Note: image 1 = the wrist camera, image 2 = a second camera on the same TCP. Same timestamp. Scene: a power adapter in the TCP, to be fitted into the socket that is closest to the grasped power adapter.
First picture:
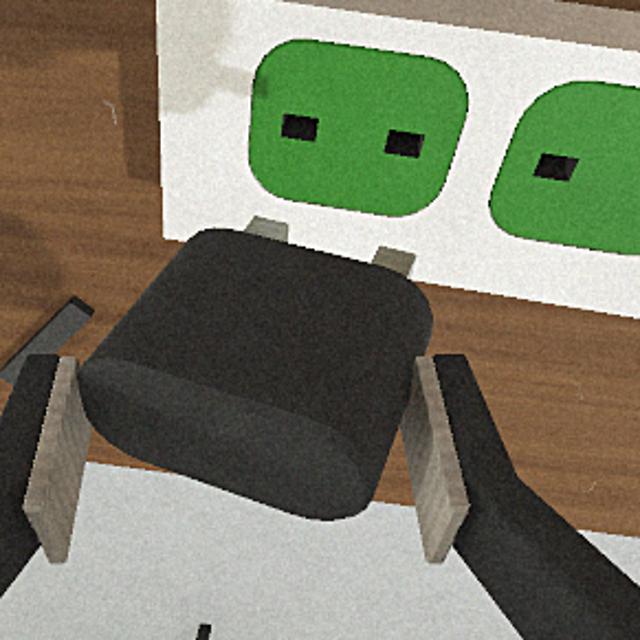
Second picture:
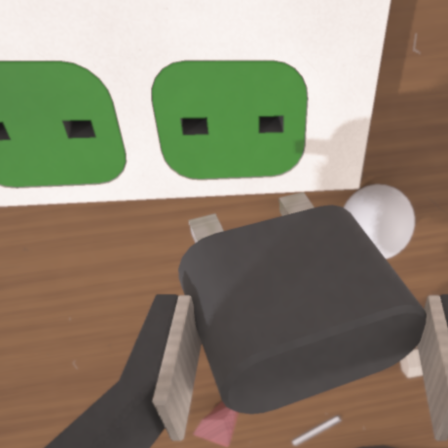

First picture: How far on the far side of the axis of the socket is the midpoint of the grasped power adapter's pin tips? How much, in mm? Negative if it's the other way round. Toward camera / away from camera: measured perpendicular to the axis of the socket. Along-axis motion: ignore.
-1.1

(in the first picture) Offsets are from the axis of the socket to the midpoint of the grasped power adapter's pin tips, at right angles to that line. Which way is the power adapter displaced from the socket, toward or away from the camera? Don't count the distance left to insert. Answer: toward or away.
toward

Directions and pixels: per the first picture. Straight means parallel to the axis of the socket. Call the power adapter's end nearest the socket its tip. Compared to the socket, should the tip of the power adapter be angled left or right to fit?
Left.

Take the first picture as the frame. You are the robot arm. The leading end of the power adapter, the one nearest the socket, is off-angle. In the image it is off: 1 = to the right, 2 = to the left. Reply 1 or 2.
1

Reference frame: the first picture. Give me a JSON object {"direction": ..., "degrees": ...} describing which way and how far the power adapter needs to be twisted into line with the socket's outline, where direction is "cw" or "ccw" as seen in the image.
{"direction": "cw", "degrees": 4}

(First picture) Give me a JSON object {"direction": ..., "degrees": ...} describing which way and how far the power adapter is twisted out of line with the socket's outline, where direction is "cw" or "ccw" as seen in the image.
{"direction": "ccw", "degrees": 4}

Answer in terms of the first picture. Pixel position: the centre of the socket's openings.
x=351, y=135

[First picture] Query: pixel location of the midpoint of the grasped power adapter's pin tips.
x=333, y=242

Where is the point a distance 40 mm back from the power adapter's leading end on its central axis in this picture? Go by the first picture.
x=239, y=402

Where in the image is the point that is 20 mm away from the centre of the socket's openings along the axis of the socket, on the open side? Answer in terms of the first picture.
x=342, y=186

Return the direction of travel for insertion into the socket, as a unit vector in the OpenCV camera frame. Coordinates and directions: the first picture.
[0.18, -0.74, 0.64]

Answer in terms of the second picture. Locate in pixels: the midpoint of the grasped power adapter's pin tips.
x=247, y=211

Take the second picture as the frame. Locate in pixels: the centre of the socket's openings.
x=233, y=125

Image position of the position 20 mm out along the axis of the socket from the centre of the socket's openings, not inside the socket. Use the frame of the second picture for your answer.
x=239, y=162

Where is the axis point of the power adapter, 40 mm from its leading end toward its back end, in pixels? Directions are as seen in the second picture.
x=314, y=332

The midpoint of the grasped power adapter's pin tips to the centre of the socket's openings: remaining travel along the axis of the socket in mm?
40.0 mm

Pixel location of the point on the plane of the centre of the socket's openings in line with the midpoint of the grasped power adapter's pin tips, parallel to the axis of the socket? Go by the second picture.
x=233, y=129

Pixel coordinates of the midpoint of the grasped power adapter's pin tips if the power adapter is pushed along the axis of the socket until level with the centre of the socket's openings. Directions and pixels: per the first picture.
x=352, y=130

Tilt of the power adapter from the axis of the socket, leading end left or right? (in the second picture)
Left

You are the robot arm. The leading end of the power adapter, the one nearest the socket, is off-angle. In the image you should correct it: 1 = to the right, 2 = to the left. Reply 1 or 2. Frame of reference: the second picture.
1
